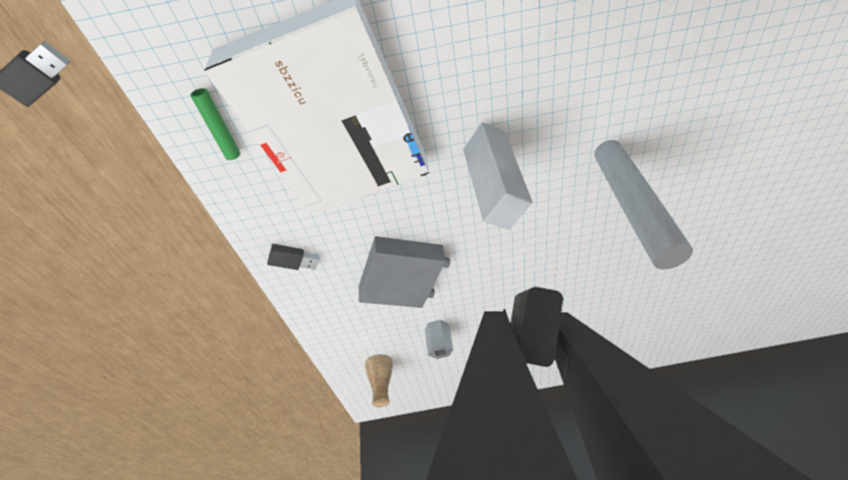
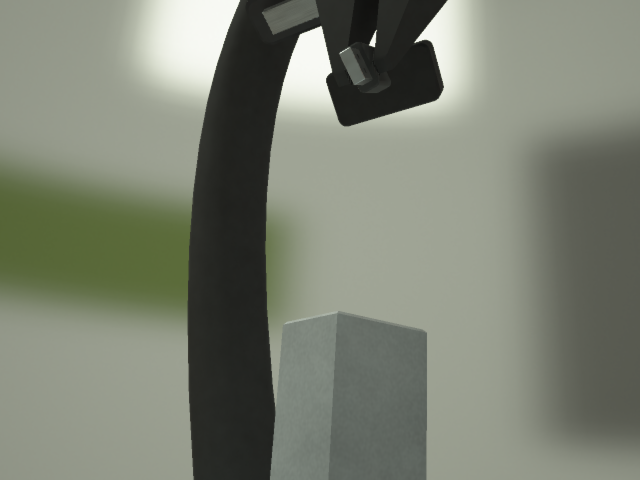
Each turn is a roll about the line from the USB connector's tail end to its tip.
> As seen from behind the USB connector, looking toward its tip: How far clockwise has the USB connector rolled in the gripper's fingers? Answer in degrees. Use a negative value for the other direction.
11
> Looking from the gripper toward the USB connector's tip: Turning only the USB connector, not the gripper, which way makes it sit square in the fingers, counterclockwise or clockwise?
Counterclockwise
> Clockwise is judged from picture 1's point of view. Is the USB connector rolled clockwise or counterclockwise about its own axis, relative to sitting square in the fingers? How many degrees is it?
Clockwise, 11 deg
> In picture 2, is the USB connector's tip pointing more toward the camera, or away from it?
Toward
